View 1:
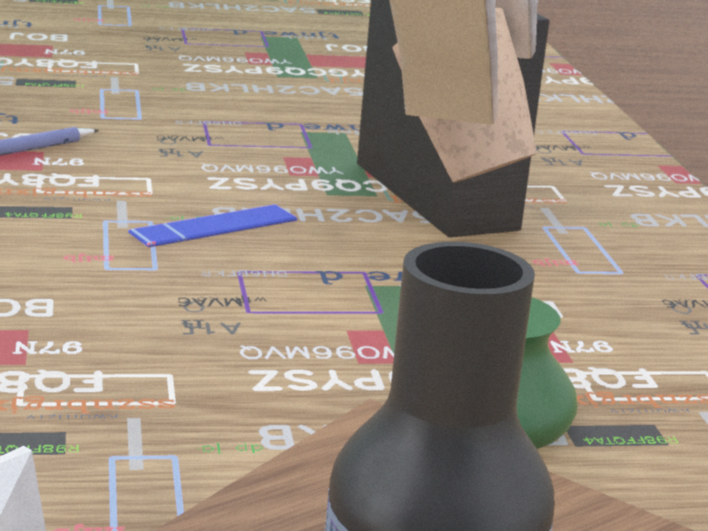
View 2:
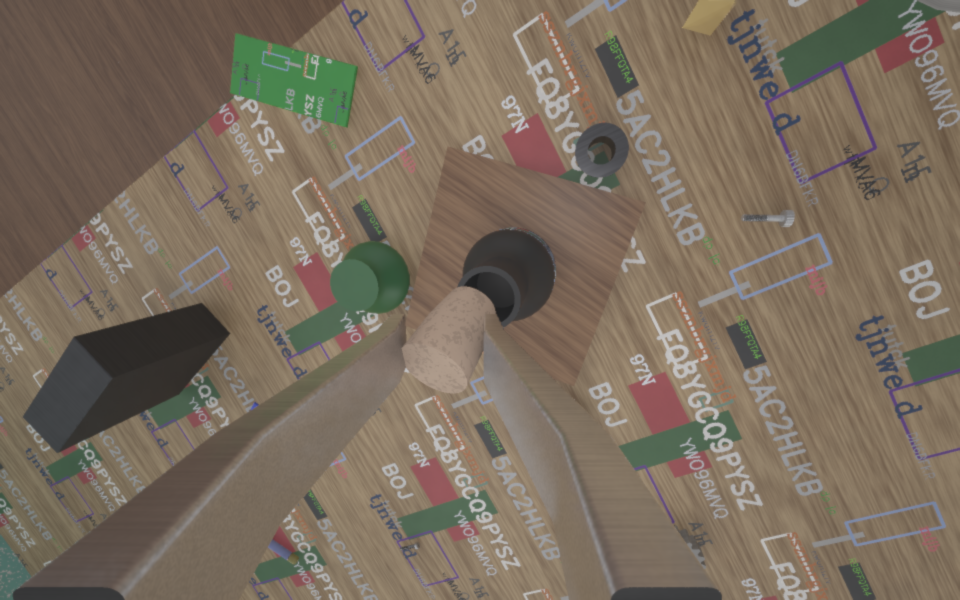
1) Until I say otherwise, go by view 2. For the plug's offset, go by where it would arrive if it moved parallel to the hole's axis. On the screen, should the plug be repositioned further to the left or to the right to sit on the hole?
It should be repositioned further to the right.
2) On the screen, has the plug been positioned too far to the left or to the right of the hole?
It has been positioned too far to the left.
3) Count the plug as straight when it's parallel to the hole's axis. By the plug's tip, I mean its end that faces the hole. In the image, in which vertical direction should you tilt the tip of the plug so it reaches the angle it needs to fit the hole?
Down
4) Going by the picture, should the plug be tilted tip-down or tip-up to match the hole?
tip-down
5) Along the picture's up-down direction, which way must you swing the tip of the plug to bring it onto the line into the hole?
Downward
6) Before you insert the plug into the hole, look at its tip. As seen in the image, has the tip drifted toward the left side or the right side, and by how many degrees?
The right side, 13 degrees
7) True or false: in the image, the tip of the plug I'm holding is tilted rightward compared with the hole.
True
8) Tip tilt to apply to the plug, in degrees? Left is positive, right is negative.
+13°
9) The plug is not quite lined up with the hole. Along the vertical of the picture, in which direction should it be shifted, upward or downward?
Downward
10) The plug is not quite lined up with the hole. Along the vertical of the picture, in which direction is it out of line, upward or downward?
Upward
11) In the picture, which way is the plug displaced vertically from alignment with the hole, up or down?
Up
